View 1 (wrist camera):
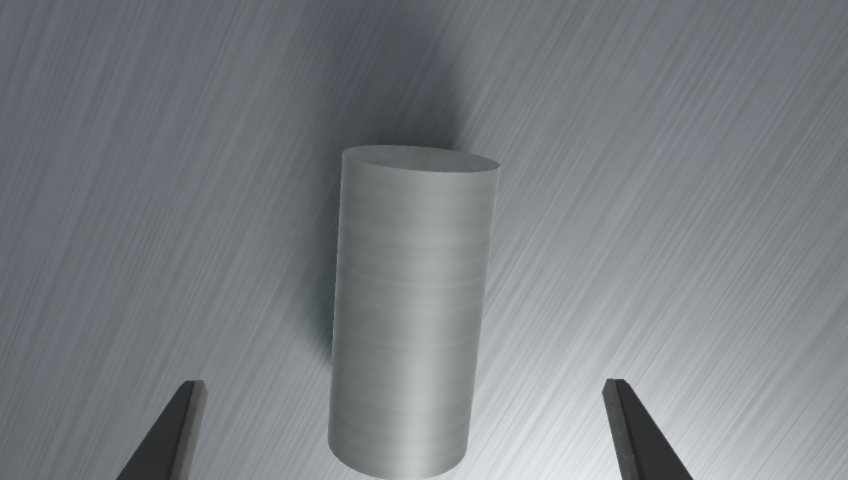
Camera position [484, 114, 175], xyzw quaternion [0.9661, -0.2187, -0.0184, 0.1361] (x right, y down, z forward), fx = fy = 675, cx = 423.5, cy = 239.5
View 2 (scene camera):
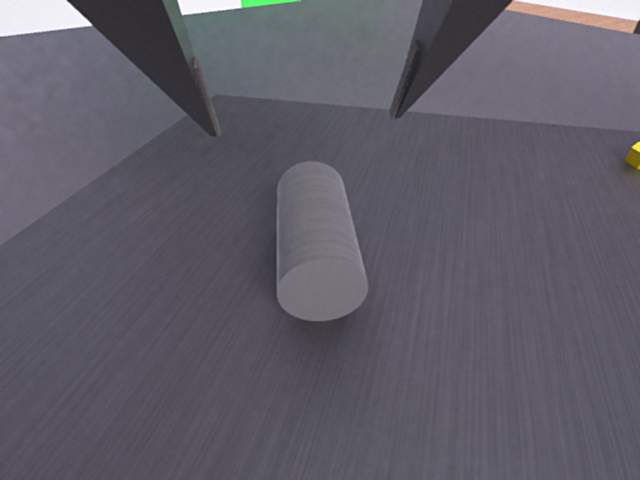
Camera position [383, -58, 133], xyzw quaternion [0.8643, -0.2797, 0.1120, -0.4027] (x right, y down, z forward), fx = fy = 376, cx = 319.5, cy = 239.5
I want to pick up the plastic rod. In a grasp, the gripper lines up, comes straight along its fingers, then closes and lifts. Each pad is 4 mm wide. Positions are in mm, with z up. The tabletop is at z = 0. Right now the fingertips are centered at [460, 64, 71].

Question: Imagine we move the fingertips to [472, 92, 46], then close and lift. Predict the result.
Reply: The fingers miss it, and close on air.
